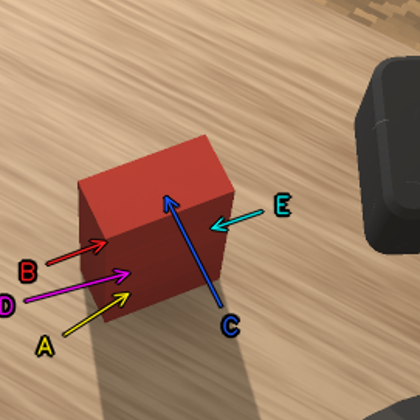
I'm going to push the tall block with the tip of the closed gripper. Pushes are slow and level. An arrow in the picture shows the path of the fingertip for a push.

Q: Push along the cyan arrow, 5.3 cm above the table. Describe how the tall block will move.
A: It slides, and turns clockwise by about 15° (seen from above).
